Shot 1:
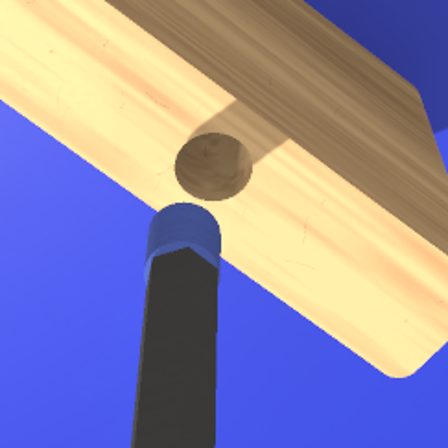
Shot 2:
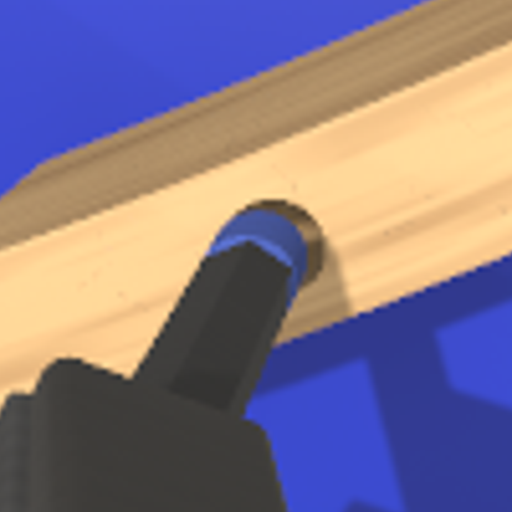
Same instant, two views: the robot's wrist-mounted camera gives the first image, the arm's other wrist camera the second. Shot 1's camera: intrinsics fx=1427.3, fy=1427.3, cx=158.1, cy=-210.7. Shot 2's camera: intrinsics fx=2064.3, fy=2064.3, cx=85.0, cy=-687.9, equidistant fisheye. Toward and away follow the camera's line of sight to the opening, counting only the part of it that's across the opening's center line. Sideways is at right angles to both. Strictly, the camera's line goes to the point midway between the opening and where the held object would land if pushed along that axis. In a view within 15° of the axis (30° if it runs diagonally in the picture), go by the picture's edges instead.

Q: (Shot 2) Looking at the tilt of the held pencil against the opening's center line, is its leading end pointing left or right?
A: Left
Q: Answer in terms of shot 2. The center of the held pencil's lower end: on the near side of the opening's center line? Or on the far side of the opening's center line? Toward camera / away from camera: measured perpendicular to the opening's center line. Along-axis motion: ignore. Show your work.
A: Shot 2: leading end at (261, 253), opening at (274, 247)
Shot 1: leading end at (184, 230), opening at (213, 167)
Let g be the gap along the axis, d the offset away from shot 2's camera, and s the offset to the right in shot 2
s ≈ -0.9 mm
In shot 2 it looks 1.3 mm out along the axis: 0.36 g + 0.93 d = 1.3
In shot 1 it looks 8.6 mm out along the axis: 0.53 g + 0.13 d - 0.84 s = 8.6
Solving: g = 16.0 mm, d = -4.8 mm
Answer: Near side
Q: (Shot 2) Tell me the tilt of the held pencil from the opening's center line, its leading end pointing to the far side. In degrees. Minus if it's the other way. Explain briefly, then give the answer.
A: Leading end at (261, 253)
30 mm back along its center line: (216, 341)
If it were straight, that would be at (198, 348)
The difference has a component of 15.3 px to the near side
At about 9.5 px/mm, that's 15.3 / 9.5 = 1.6 mm
Its rear end leans asin(1.6 / 30) = 3° that way, so its leading end points to the far side
Answer: 3
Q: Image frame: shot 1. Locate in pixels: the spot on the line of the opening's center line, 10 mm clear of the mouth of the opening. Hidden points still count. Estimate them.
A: (216, 204)
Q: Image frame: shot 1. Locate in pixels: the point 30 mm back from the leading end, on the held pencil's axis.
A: (176, 366)
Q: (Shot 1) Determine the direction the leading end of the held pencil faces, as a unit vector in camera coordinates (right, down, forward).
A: [0.05, -0.26, 0.96]
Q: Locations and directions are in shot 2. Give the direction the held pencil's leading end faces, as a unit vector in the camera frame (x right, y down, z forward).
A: [0.22, 0.16, 0.96]
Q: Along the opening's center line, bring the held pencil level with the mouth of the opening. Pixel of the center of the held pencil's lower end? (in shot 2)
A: (288, 212)
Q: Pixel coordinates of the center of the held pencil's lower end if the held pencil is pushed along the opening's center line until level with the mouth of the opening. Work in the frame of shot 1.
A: (182, 170)
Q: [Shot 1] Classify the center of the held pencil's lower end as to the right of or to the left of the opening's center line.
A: Left
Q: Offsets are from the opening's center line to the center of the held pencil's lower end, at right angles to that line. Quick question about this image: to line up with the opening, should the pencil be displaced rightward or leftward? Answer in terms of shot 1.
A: It should be displaced rightward.
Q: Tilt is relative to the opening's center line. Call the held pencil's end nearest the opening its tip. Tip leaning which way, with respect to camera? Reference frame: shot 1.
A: Away from the camera.
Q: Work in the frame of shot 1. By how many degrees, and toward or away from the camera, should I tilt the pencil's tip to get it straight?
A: 2 degrees, toward the camera.
